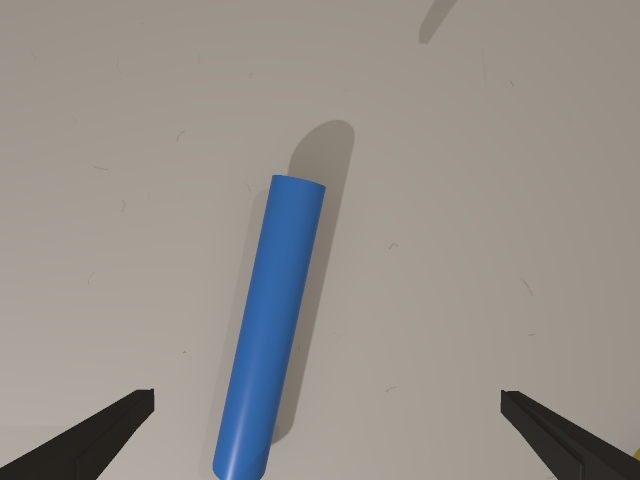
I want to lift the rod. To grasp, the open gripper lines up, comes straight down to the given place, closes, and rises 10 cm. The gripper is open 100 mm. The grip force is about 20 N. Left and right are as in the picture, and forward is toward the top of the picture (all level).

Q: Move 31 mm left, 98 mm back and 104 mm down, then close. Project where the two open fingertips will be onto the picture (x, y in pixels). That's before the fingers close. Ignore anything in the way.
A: (192, 472) and (357, 474)

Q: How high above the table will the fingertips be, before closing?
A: 20 mm

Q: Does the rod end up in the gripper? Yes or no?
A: No
